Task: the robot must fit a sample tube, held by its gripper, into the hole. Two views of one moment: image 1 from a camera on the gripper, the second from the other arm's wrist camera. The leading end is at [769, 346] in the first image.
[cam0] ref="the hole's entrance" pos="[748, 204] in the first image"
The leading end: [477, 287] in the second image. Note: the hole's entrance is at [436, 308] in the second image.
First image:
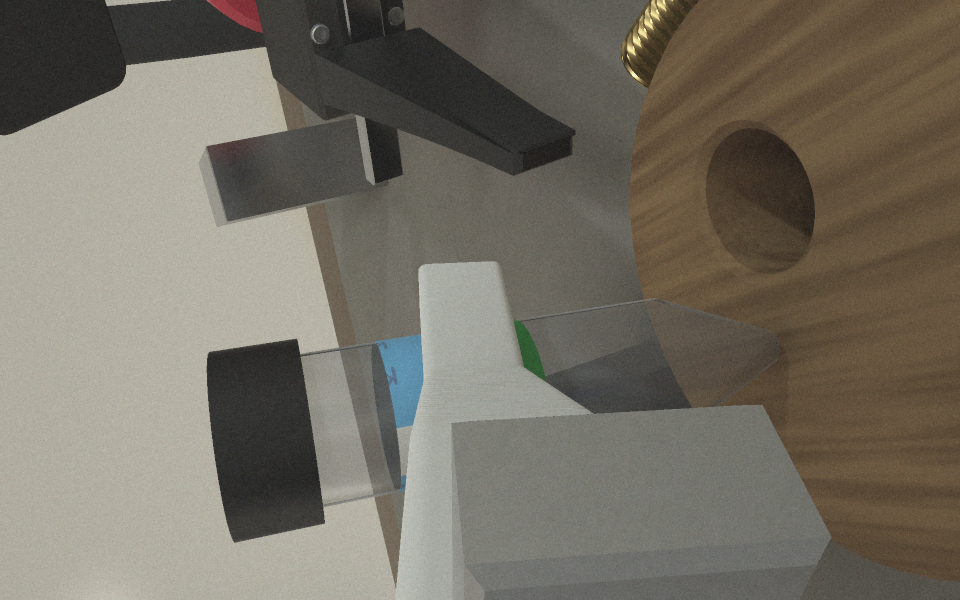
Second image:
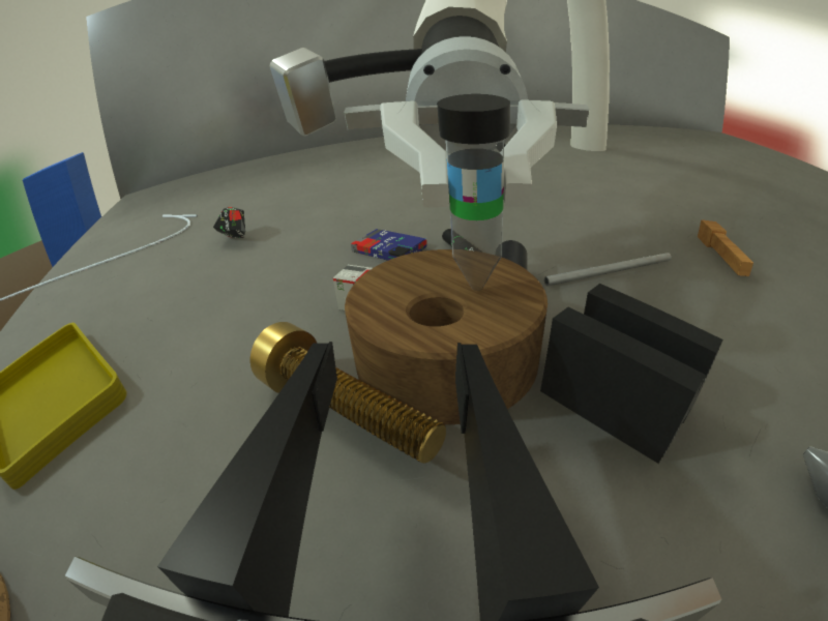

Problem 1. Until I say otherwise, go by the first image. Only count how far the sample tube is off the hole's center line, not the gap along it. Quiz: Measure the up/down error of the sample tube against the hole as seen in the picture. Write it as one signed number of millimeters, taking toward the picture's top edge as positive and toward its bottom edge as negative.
-21 mm
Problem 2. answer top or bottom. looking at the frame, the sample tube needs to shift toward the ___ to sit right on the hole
top
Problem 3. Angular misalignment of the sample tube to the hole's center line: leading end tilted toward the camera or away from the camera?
toward
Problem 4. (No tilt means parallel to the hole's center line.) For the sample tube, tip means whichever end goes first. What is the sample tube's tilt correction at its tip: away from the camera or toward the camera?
The tip needs 5.8° away from the camera.
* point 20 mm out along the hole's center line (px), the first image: [638, 236]
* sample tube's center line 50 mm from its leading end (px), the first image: [447, 404]
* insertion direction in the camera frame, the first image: [0.89, -0.27, 0.36]
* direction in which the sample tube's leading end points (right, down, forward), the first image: [0.96, -0.14, 0.25]
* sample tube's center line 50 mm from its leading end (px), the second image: [476, 180]
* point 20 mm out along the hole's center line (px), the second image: [434, 264]
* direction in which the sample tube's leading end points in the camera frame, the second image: [0.08, 0.73, 0.68]
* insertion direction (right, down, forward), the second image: [0.05, 0.84, 0.55]
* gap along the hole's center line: 2 mm
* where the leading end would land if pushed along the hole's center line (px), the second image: [477, 291]
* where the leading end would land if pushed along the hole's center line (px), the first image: [780, 342]
